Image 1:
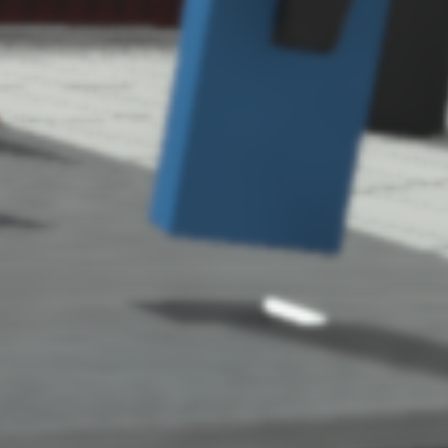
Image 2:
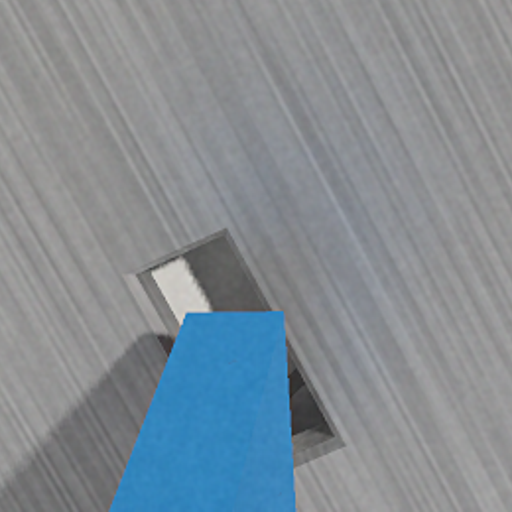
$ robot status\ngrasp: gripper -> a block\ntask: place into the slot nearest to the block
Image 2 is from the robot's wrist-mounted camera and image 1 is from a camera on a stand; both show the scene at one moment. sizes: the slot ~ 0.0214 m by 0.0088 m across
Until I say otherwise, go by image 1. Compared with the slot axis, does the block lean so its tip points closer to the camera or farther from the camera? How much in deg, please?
1° farther

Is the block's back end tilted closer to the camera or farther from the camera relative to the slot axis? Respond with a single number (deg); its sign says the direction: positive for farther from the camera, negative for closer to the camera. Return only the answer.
-1

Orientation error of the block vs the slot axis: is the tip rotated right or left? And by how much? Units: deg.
1° left

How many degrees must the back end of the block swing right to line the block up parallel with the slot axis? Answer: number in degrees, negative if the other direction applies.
-1

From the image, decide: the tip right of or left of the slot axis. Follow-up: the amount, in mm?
0.6 mm right

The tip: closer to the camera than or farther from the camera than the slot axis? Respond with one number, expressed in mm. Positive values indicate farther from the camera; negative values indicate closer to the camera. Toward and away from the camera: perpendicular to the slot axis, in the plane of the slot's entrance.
2.0

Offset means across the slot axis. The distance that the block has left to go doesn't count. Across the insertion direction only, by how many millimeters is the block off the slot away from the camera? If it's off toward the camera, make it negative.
+2.0 mm

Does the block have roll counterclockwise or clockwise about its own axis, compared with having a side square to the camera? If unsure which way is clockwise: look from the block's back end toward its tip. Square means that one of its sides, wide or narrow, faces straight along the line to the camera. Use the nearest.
Counterclockwise

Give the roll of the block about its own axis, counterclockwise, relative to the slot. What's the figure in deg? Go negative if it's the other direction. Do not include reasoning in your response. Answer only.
-24
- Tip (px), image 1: (243, 239)
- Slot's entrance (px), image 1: (226, 311)
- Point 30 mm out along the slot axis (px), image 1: (269, 46)
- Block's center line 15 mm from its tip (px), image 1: (267, 109)
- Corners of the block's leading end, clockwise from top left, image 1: (152, 223), (312, 242), (334, 256), (170, 237)
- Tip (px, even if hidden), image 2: (243, 423)
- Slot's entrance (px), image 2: (235, 361)
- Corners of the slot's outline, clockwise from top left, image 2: (133, 278), (222, 238), (334, 442), (247, 479)
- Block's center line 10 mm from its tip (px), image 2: (224, 495)
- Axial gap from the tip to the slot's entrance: 8.0 mm
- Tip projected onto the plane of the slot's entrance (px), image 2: (254, 373)
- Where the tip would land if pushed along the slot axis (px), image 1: (232, 309)
